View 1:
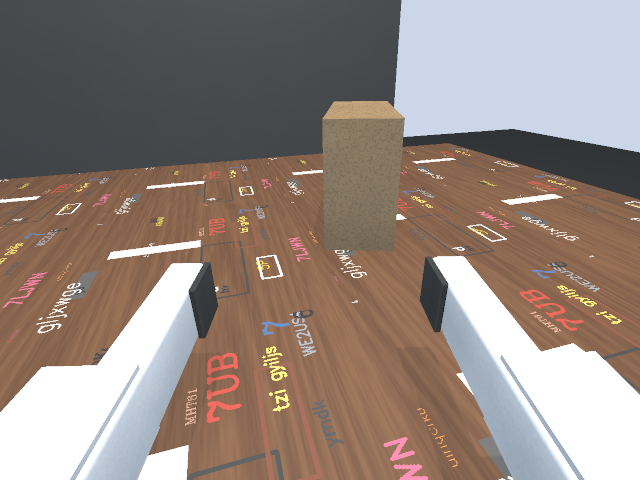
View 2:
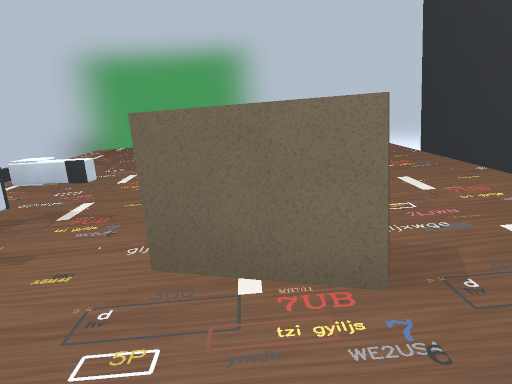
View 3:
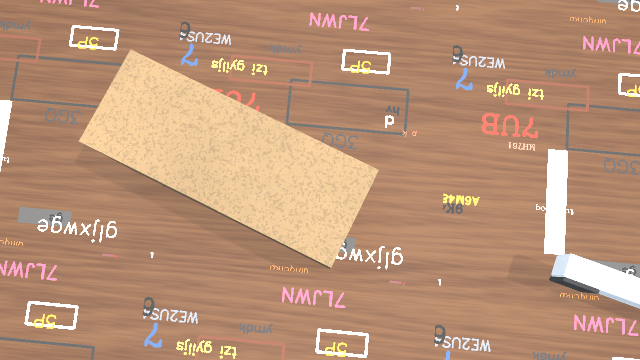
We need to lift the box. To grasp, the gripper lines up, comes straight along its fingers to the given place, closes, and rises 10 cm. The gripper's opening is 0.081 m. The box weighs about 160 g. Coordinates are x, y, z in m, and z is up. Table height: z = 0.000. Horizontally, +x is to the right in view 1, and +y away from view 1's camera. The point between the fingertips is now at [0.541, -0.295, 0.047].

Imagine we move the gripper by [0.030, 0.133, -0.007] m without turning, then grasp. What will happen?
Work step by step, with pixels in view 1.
Open fingertips: [304, 192] and [413, 190]
Their height above the table: 0.039 m
Way in: clear.
The fingers overlap it by 0.023 m from their tips.
Width at the pads: 0.052 m
Once gripped, the pads press on it head-on.
Weight: about 160 g
Center of mass: [359, 165]
The pads can hold that.
Answer: It's held firmly, and lifts cleanly.

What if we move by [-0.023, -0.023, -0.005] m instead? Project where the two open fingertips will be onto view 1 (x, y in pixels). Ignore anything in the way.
[130, 336] and [371, 329]

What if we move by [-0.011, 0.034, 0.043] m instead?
[194, 156] and [385, 151]
